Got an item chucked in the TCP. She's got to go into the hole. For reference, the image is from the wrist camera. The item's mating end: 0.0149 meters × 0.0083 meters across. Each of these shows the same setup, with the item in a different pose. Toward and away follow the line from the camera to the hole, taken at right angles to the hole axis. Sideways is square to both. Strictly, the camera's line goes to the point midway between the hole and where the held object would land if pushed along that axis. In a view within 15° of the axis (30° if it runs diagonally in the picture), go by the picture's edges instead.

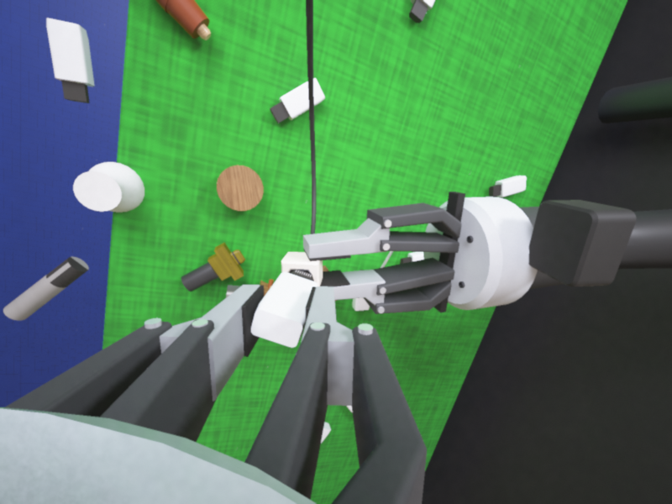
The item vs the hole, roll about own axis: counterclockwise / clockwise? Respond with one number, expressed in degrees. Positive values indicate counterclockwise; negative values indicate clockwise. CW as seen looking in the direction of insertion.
-17

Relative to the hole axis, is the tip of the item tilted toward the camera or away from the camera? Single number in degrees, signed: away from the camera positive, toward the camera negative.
1
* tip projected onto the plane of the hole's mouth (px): (303, 276)
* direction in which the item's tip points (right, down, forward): [0.08, -0.30, 0.95]

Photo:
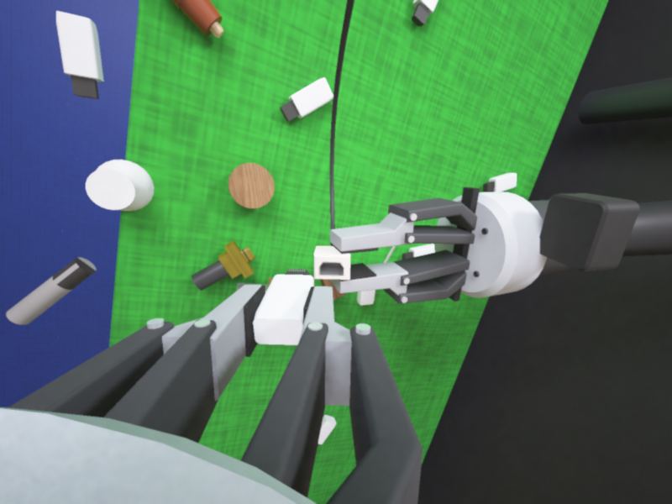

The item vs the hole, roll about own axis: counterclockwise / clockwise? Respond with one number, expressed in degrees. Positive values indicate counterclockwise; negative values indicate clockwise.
0

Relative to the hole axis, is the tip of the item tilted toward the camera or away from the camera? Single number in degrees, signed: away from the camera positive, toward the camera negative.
-2
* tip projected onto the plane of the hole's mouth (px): (300, 268)
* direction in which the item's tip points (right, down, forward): [0.02, -0.36, 0.93]

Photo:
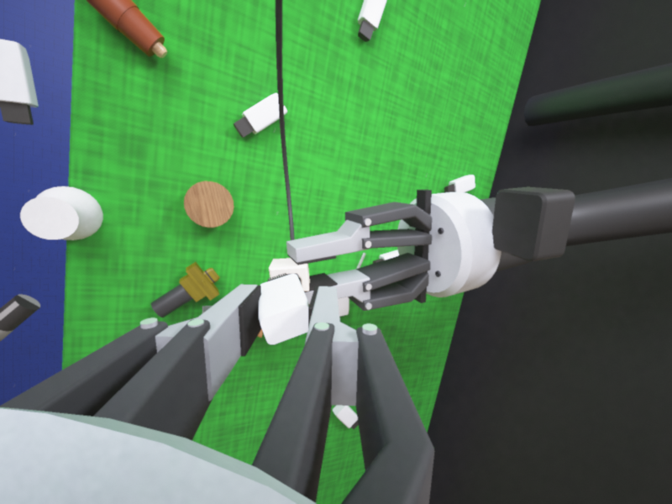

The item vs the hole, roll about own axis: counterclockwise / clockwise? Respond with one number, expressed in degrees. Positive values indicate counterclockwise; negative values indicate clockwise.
11

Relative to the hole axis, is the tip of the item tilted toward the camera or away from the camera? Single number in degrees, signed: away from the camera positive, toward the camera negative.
6
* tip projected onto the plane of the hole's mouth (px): (279, 279)
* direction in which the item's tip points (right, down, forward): [-0.26, -0.23, 0.94]

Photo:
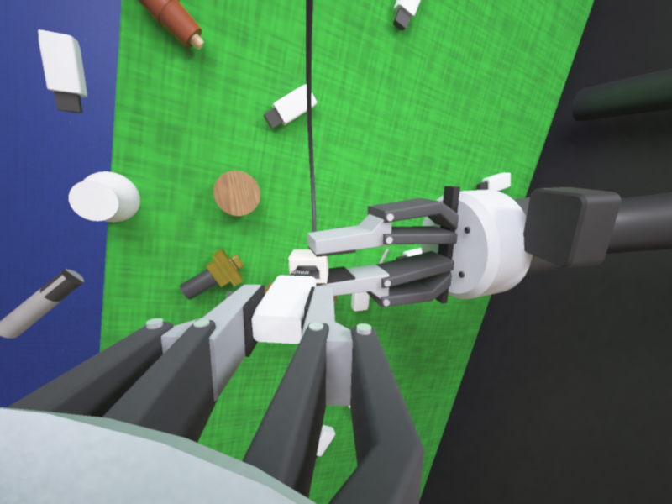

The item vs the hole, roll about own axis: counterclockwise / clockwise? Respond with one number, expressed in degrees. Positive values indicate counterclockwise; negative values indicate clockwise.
-2

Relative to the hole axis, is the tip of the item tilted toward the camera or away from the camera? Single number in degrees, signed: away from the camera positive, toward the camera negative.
-1

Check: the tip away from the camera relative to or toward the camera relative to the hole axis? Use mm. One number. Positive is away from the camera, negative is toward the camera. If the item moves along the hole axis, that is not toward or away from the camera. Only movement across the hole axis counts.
1.6
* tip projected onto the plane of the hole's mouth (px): (302, 273)
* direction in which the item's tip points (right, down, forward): [0.07, -0.31, 0.95]

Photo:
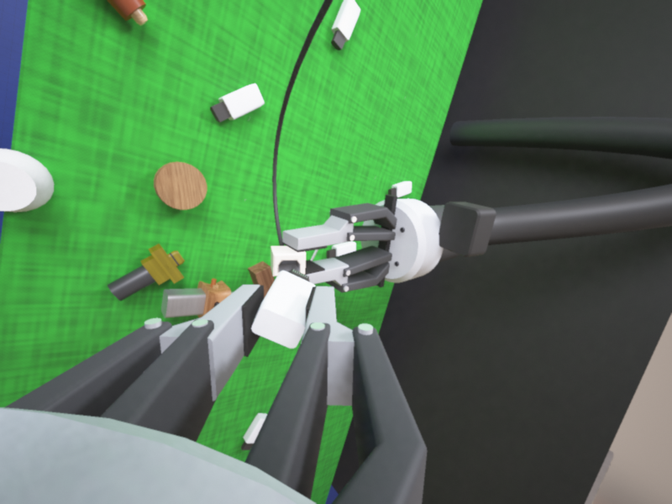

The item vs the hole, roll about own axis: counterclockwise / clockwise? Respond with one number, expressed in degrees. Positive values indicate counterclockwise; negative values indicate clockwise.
-22

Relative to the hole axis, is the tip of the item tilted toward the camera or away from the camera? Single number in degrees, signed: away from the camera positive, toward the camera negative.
9

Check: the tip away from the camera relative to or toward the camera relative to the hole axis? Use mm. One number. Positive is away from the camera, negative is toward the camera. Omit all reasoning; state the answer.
-4.7
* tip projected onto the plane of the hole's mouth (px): (289, 259)
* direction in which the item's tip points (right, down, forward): [0.02, -0.30, 0.95]

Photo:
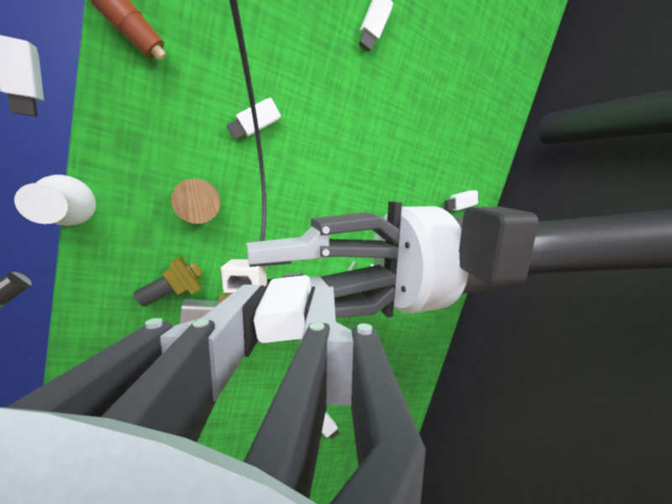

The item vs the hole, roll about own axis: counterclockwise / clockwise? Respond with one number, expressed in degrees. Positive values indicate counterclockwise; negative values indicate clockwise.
7

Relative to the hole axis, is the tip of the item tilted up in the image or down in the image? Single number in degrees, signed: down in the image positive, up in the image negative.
0

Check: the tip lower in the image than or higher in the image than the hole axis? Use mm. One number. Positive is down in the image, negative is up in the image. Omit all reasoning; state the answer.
-3.1
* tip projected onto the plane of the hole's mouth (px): (294, 277)
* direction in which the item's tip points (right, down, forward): [-0.04, -0.27, 0.96]

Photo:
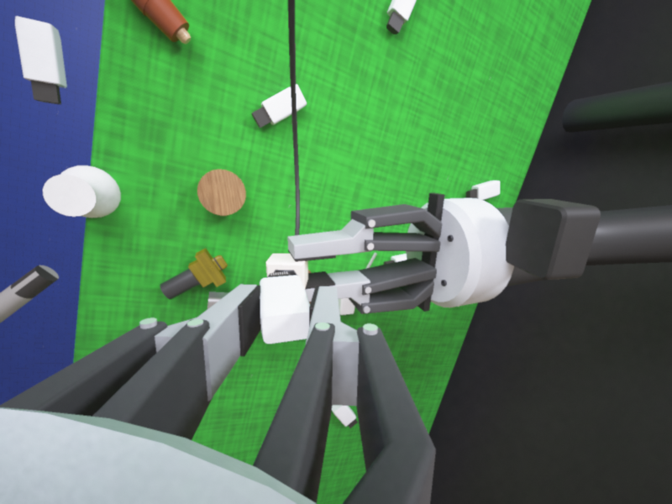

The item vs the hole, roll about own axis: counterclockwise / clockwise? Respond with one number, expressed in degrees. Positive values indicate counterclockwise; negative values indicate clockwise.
0
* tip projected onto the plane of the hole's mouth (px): (280, 277)
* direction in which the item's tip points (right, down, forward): [-0.26, -0.29, 0.92]

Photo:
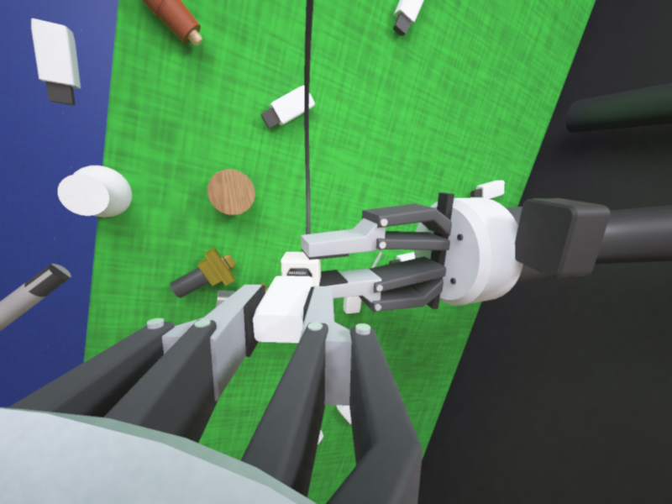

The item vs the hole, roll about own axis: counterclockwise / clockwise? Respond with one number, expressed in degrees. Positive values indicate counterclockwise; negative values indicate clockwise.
0

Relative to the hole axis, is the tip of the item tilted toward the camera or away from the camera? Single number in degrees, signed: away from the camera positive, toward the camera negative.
0

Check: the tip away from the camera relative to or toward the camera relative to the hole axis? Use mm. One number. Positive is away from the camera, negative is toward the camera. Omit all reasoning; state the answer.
0.0
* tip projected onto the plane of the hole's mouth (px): (299, 275)
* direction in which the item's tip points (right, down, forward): [0.02, -0.30, 0.95]
